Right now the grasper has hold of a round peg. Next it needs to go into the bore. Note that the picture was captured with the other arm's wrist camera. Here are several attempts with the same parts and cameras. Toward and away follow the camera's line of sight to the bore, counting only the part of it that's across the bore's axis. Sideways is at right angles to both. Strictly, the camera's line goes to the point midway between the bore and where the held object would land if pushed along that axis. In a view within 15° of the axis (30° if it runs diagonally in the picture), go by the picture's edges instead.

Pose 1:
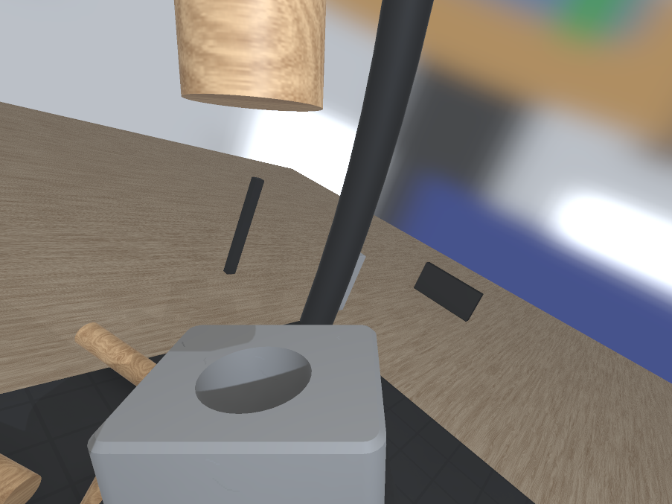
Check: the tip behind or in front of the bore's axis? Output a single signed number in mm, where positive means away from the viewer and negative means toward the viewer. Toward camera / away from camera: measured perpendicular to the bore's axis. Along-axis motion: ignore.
2.2

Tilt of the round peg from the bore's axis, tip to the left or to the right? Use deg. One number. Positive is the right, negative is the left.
-4
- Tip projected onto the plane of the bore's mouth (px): [276, 367]

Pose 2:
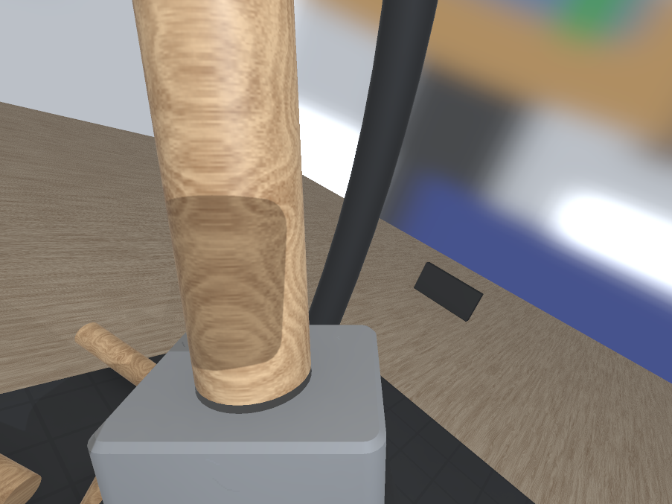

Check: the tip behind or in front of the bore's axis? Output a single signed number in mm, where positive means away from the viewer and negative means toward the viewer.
0.0

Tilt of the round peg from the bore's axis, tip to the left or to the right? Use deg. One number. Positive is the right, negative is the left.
0
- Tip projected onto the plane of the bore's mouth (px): [255, 375]

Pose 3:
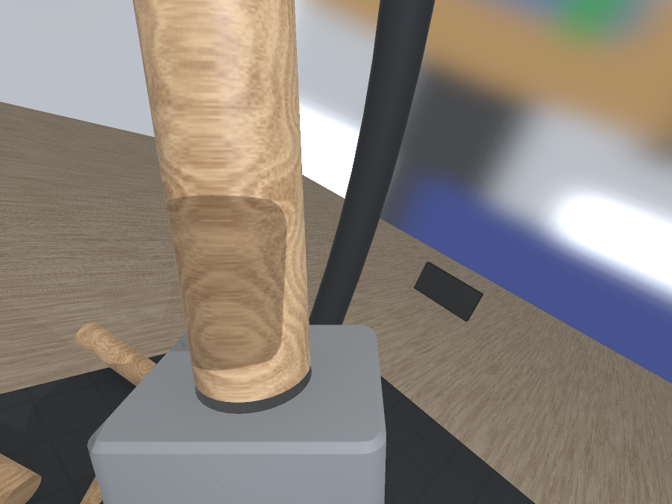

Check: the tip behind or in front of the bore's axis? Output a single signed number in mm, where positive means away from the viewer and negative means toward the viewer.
0.0

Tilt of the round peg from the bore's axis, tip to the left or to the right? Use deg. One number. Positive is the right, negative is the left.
0
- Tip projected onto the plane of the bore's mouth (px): [255, 375]

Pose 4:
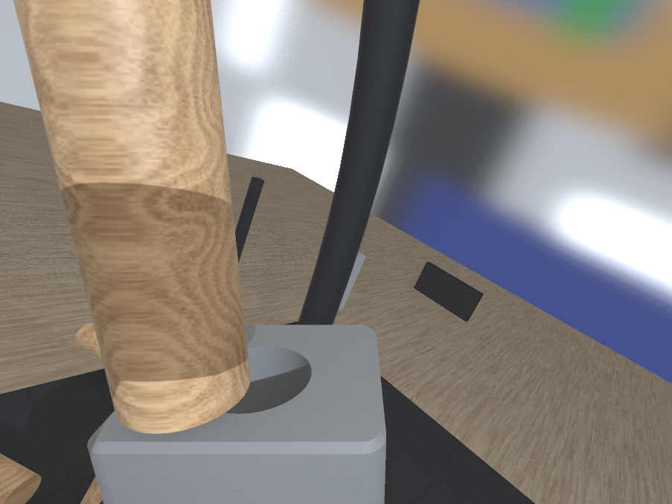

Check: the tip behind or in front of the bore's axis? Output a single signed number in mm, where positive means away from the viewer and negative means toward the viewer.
-2.8

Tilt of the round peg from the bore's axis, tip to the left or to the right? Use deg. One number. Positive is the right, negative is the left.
0
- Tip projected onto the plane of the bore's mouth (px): [188, 397]

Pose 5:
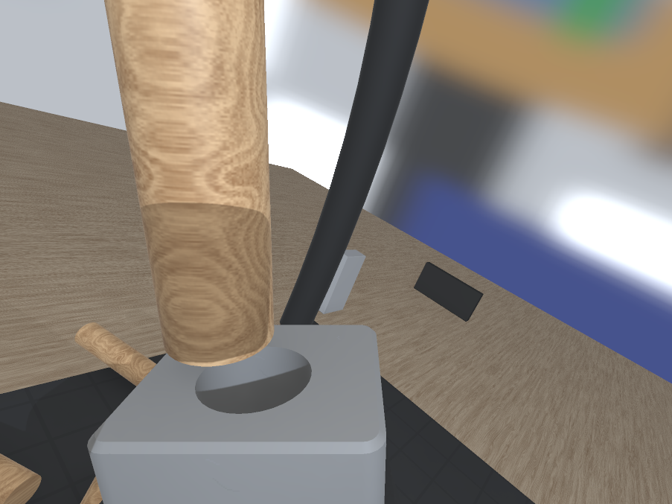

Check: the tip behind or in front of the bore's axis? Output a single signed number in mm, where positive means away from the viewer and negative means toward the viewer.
13.2

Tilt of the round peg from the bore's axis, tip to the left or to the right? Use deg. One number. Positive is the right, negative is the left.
-2
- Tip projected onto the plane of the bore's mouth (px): [224, 355]
